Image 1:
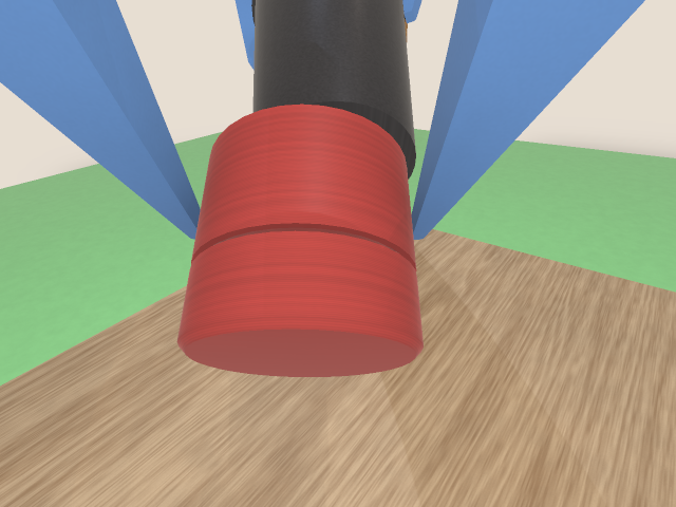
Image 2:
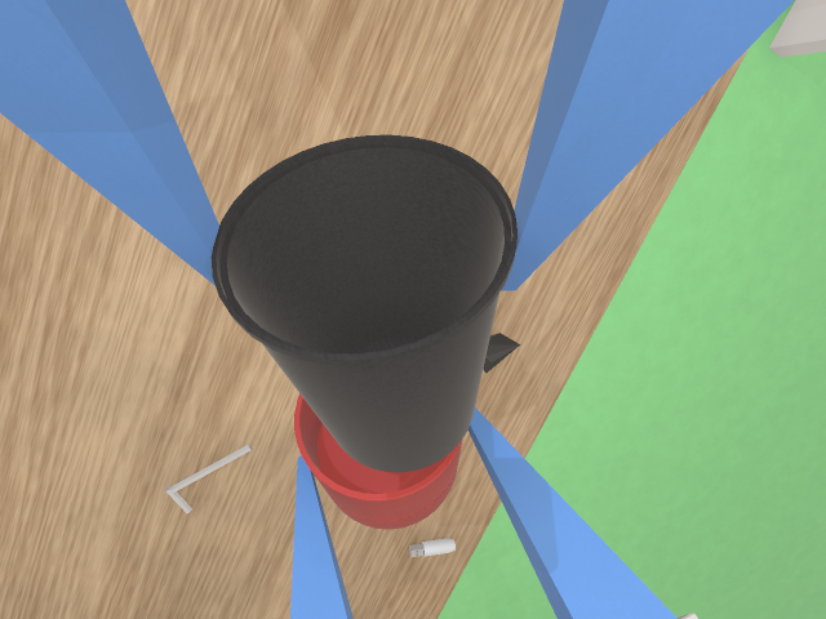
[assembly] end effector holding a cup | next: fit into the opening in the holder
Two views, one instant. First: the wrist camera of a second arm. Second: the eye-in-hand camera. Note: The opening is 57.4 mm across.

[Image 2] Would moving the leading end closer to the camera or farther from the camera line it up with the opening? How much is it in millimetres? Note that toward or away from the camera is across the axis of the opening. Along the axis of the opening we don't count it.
1.5 mm closer
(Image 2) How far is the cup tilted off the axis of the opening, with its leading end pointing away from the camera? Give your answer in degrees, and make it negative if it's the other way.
-2.8
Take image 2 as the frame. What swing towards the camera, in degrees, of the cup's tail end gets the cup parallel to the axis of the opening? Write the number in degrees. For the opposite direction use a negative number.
2.8
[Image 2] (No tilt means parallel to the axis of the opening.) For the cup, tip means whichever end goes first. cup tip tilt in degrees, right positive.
2.2
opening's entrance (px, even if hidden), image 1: (309, 177)
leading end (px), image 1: (334, 167)
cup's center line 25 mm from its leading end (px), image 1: (332, 113)
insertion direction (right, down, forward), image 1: [0.00, 0.90, -0.44]
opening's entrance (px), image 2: (380, 410)
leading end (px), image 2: (400, 398)
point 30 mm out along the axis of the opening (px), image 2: (372, 373)
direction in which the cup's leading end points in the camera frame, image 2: [0.07, 0.58, 0.81]
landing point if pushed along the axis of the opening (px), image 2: (400, 402)
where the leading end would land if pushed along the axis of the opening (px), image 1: (334, 177)
